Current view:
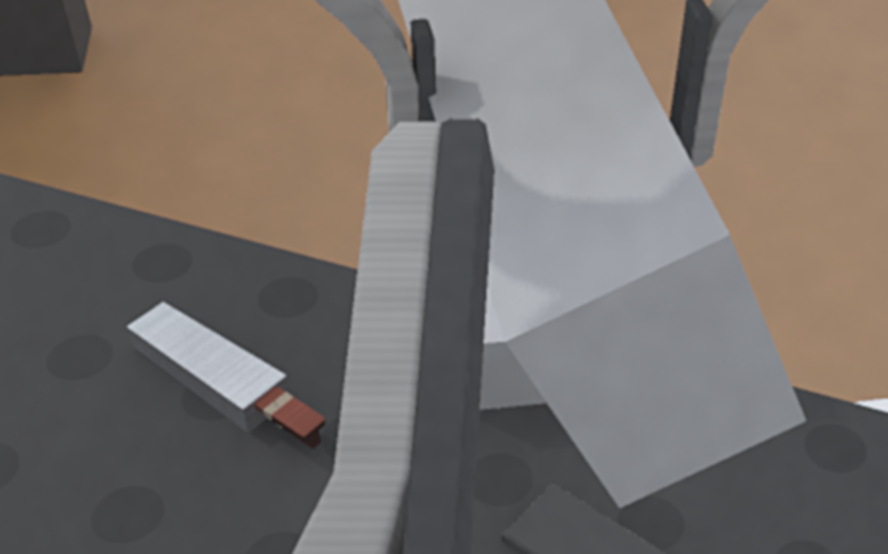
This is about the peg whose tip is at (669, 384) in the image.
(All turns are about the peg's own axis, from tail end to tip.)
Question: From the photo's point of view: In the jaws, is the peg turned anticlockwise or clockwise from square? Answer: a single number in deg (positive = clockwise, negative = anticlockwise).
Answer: -24
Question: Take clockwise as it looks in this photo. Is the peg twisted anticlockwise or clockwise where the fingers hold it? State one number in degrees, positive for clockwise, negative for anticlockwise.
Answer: -24
